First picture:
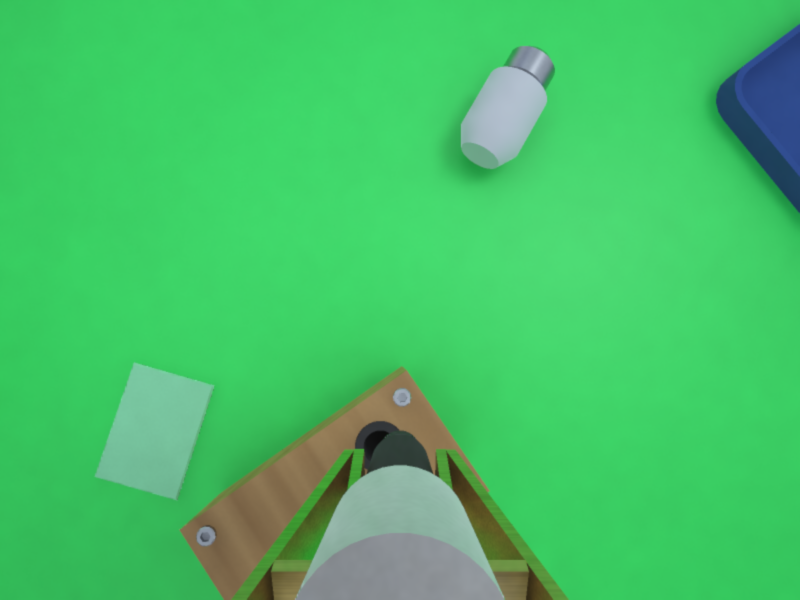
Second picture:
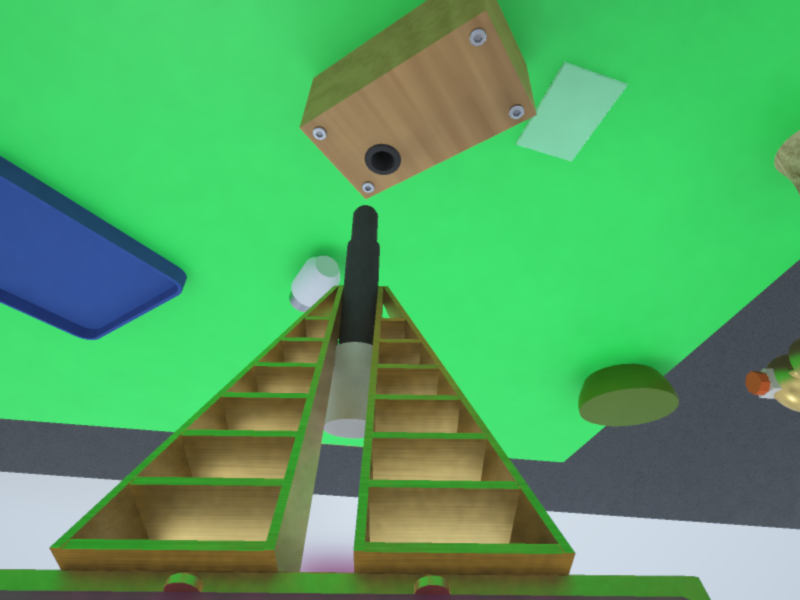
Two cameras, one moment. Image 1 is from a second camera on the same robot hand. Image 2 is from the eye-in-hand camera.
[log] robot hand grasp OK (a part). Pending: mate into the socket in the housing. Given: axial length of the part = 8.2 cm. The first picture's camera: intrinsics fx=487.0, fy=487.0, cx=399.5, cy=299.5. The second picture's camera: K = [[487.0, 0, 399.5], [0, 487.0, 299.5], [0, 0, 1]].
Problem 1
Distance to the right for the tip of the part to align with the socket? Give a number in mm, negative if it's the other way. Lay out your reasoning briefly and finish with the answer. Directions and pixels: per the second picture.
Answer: Tip at (365, 212), socket at (382, 161)
Gap along the axis ≈ 24.5 mm
Pushed straight in, it lands at (371, 169)
Its miss has a component of 10.6 px to the left
Scale that way ≈ 2.53 px/mm
Offset = 10.6 / 2.53 = 4.2 mm
=> 4.2
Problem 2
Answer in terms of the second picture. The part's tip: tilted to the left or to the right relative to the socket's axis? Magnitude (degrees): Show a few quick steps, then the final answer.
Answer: Tip at (365, 212)
50 mm back along its center line: (358, 328)
If it were straight, that would be at (352, 324)
The difference has a component of 6.7 px to the right
At about 3.22 px/mm, that's 6.7 / 3.22 = 2.1 mm
Its tail end leans asin(2.1 / 50) = 2° that way, so its tip points to the left
=> 2° left
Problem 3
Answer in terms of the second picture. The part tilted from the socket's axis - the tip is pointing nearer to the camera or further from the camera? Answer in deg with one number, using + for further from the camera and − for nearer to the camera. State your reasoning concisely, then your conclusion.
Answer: Tip at (365, 212)
50 mm back along its center line: (358, 328)
If it were straight, that would be at (352, 324)
The difference has a component of 2.9 px further from the camera
At about 1.73 px/mm, that's 2.9 / 1.73 = 1.7 mm
Its tail end leans asin(1.7 / 50) = 2° that way, so its tip points nearer to the camera
=> -2
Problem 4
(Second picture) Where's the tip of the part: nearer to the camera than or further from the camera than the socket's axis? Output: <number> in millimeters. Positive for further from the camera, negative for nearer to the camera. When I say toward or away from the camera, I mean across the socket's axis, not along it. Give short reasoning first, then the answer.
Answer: Tip at (365, 212), socket at (382, 161)
Gap along the axis ≈ 24.5 mm
Pushed straight in, it lands at (371, 169)
Its miss has a component of 9.7 px further from the camera
Scale that way ≈ 2.04 px/mm
Offset = 9.7 / 2.04 = 4.8 mm
=> 4.8
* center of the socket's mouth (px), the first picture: (380, 447)
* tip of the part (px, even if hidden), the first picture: (400, 449)
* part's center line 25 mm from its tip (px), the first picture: (400, 472)
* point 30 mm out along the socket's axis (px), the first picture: (379, 474)
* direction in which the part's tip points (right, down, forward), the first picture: [0.00, 0.14, 0.99]
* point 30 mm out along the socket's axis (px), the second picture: (377, 214)
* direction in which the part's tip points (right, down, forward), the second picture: [0.01, -0.83, 0.56]
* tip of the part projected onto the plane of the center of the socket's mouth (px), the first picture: (396, 431)
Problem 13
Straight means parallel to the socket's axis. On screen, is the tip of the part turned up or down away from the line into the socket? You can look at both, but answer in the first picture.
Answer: down
